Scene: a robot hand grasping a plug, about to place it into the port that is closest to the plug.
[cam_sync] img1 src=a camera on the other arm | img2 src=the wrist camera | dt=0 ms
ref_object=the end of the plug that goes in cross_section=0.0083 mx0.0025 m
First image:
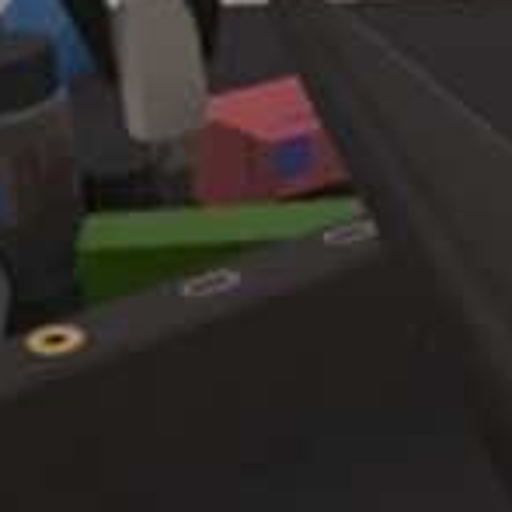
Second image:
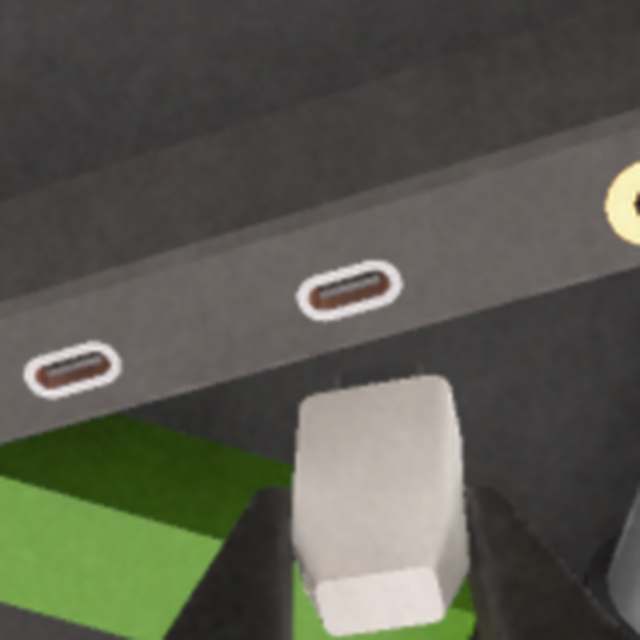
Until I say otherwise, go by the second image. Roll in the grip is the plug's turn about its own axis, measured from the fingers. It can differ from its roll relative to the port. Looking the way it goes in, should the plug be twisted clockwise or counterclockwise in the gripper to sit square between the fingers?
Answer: It should be twisted clockwise in the gripper.
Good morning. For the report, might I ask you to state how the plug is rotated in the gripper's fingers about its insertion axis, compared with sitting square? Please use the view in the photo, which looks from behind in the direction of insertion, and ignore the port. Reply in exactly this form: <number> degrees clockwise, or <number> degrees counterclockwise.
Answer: 13 degrees counterclockwise
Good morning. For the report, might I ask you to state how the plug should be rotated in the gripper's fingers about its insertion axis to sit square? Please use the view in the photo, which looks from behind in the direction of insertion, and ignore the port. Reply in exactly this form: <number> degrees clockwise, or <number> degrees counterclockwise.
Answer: 13 degrees clockwise
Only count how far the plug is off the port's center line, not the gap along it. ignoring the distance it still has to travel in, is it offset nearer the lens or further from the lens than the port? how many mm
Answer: nearer the lens, 5.1 mm
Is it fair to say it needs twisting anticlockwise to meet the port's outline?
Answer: Yes
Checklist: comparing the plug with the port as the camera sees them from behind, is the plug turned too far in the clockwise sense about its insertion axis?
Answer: Yes
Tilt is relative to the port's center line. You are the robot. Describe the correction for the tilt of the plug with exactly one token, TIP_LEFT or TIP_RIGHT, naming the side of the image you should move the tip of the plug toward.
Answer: TIP_RIGHT
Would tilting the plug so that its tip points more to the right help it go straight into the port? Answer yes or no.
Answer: yes
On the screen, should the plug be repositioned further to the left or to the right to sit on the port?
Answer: It should be repositioned further to the left.
